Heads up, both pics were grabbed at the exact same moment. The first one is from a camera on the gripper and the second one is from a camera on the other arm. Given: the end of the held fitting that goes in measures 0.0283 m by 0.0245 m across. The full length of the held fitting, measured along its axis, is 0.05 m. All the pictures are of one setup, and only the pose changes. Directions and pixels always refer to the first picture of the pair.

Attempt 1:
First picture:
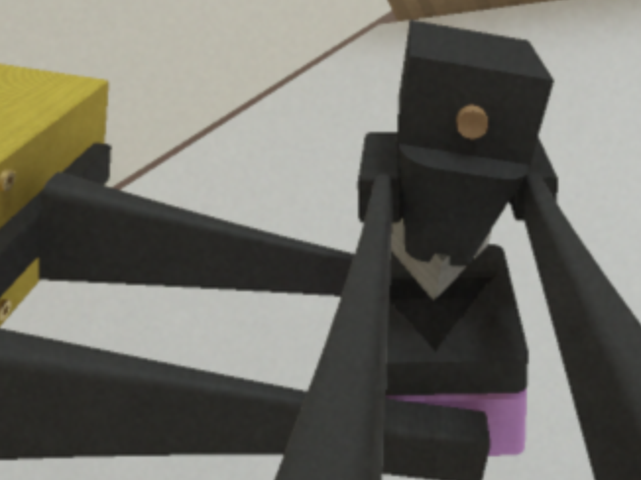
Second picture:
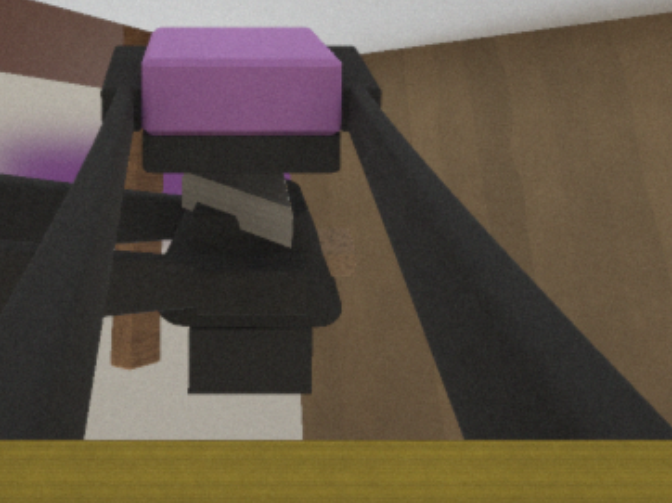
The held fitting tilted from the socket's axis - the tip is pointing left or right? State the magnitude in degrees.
10.7° left
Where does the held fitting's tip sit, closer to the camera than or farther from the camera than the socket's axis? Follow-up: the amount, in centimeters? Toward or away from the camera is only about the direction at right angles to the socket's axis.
0.33 cm farther
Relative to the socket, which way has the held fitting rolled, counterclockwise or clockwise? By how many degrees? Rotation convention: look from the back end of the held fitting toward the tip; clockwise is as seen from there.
0.0°
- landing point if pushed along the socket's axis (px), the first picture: (431, 286)

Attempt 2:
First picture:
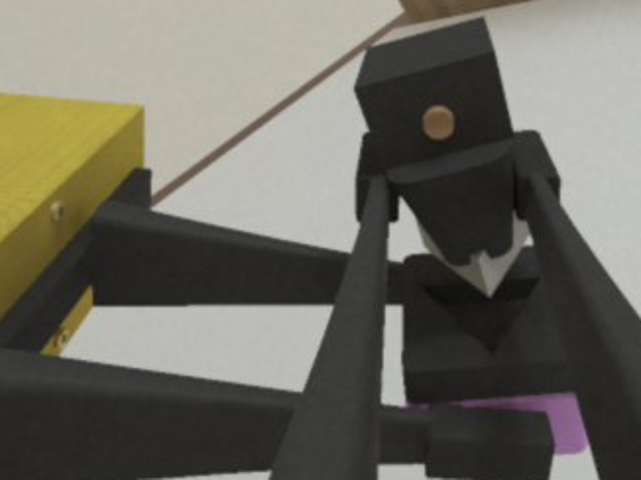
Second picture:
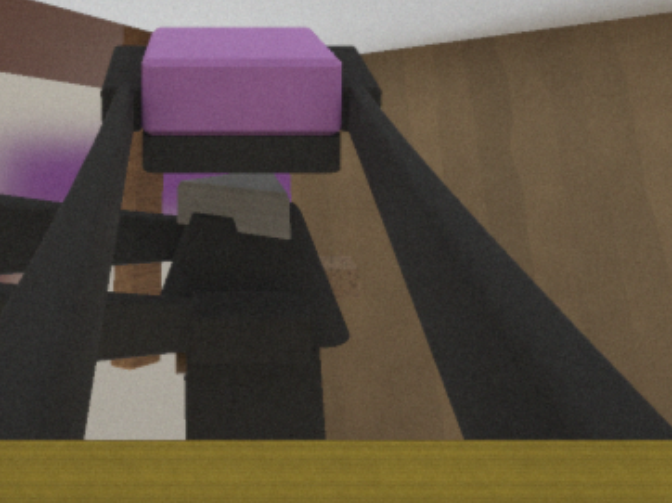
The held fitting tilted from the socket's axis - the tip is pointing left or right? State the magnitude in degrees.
11.6° right
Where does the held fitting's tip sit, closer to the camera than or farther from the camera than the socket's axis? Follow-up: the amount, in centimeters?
0.22 cm farther
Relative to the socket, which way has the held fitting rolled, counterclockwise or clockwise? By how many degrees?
1.9° clockwise
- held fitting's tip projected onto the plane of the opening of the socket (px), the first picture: (486, 293)

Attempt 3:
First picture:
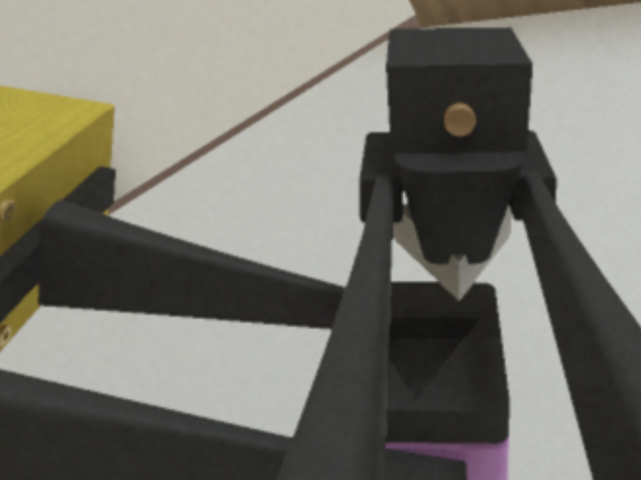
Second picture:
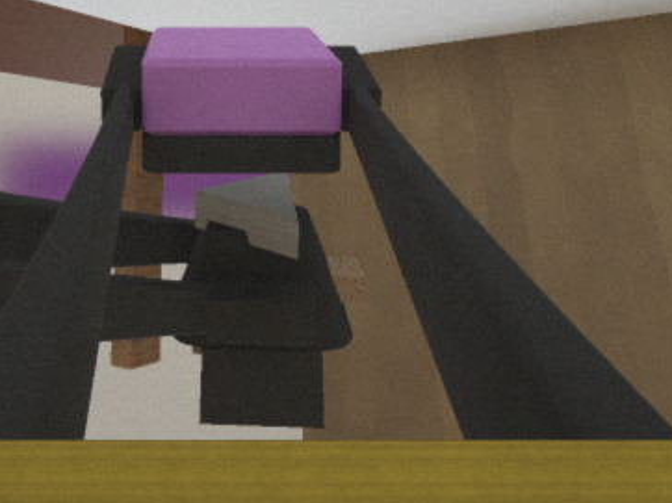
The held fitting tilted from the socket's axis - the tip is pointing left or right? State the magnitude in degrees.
0.2° right
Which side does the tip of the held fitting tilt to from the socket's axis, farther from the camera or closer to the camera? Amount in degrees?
0.0°
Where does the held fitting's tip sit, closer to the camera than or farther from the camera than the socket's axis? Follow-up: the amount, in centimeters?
0.63 cm farther
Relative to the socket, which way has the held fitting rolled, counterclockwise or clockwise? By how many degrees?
2.6° counterclockwise
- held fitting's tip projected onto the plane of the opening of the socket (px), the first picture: (453, 319)

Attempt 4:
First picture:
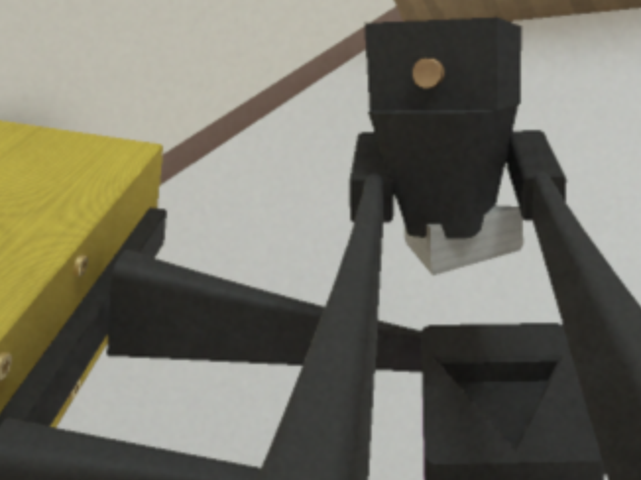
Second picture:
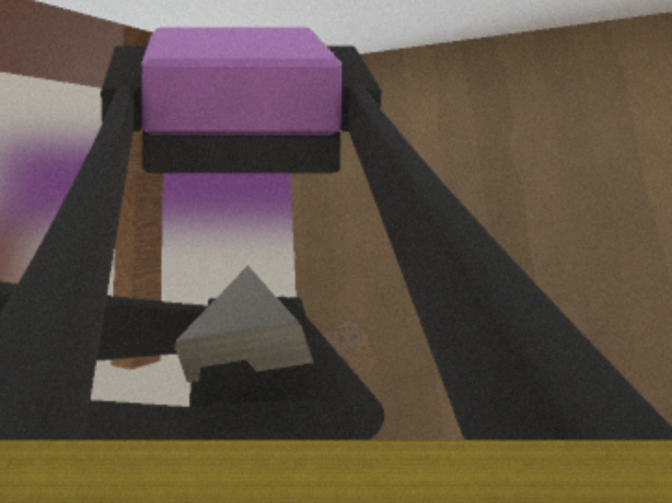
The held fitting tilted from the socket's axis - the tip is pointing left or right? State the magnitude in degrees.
2.5° right
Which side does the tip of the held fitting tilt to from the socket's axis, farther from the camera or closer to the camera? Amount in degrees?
18.0° closer
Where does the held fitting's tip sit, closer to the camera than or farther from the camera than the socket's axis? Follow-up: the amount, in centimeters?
0.12 cm closer
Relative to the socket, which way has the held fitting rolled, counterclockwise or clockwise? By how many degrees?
18.4° clockwise
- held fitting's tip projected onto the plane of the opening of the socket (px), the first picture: (452, 384)

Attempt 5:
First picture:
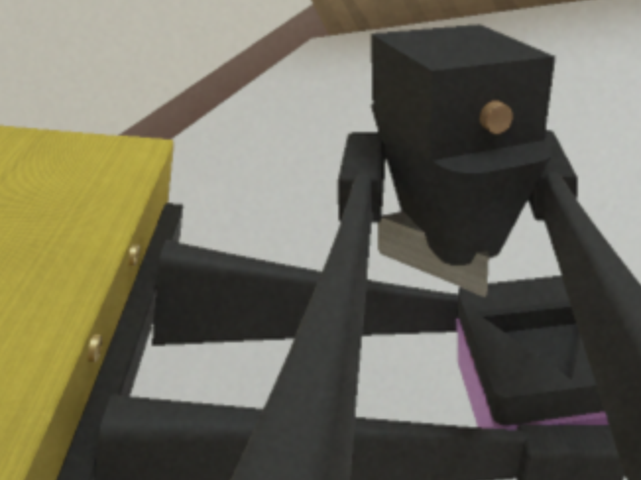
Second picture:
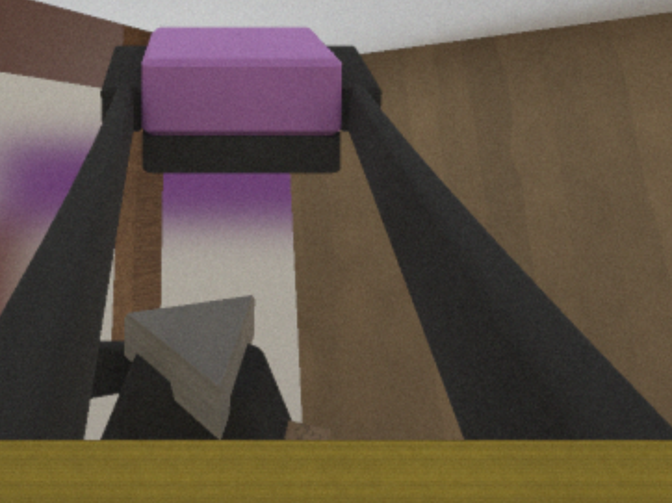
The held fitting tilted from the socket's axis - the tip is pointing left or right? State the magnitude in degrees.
2.2° left
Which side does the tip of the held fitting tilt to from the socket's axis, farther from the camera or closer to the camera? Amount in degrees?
0.5° closer
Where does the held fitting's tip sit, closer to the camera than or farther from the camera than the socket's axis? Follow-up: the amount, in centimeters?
1.63 cm closer
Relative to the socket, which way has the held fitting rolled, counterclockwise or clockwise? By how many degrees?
17.1° counterclockwise
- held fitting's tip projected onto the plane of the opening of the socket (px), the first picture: (448, 364)
